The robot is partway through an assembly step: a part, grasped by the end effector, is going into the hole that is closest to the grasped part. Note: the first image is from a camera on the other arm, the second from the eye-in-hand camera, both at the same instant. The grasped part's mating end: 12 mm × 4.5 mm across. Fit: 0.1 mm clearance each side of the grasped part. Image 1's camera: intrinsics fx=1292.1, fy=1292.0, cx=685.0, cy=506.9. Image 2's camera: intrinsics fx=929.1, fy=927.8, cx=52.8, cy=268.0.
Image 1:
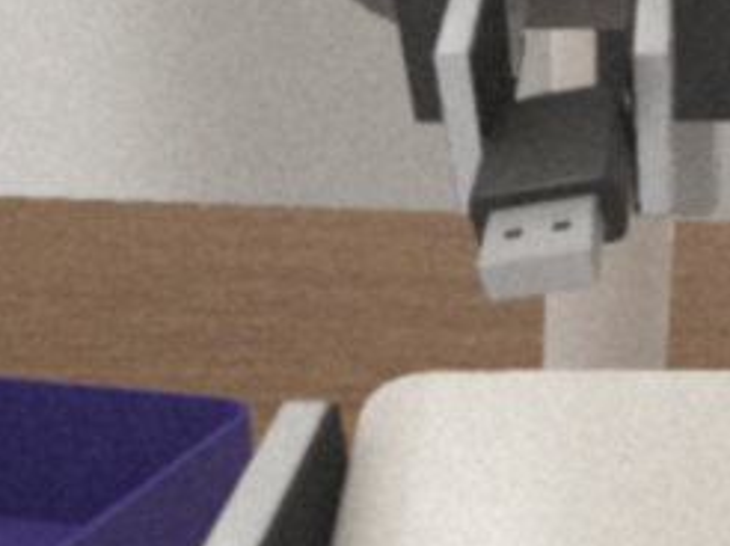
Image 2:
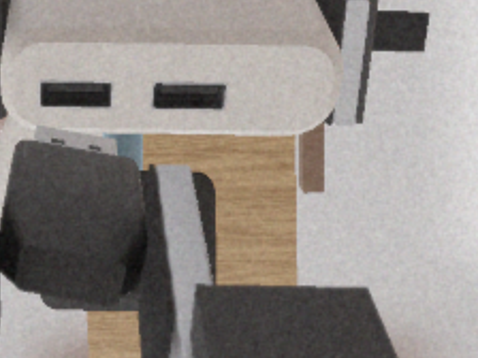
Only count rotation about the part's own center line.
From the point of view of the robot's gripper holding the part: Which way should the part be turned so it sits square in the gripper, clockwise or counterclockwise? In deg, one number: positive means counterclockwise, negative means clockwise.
10
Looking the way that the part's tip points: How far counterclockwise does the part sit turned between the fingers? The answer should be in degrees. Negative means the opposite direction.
-10
